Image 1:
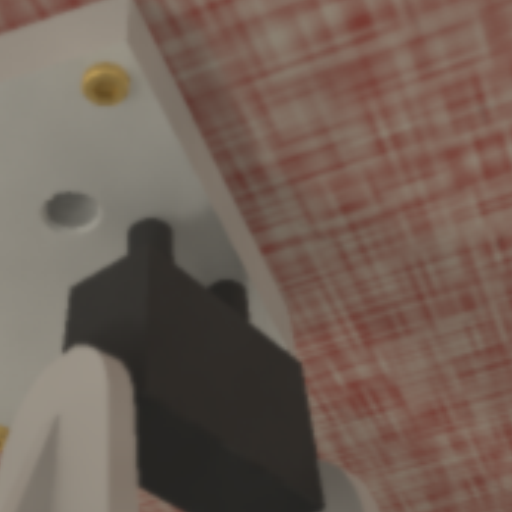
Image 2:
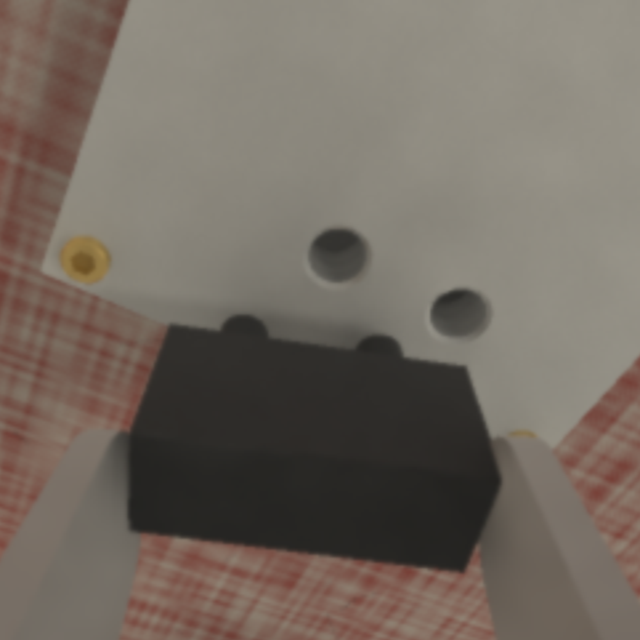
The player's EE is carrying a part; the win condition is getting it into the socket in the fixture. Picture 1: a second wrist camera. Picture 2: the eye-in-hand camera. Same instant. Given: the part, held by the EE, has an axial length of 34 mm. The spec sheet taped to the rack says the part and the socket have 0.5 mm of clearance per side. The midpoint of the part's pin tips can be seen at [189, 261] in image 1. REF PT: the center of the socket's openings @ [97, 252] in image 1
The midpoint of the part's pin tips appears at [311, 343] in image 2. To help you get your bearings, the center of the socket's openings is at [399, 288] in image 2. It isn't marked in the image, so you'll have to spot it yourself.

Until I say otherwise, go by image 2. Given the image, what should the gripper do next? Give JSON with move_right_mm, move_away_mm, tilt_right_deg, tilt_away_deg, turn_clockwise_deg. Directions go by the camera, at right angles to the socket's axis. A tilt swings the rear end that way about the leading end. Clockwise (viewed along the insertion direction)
{"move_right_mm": 13.9, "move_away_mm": -7.4, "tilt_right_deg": 0, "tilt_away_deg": 0, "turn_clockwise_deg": 18}
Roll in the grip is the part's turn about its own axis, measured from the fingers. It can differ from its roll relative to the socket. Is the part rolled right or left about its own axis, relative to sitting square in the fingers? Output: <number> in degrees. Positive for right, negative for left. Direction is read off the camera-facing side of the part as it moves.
9
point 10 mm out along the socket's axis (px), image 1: [93, 304]
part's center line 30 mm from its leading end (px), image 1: [197, 446]
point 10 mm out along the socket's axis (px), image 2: [407, 322]
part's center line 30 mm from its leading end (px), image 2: [309, 482]
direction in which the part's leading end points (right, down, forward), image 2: [0.02, -0.52, 0.85]
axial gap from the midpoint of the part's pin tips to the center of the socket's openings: 1.0 mm
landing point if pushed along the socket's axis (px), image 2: [311, 339]
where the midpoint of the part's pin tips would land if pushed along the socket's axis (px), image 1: [189, 256]
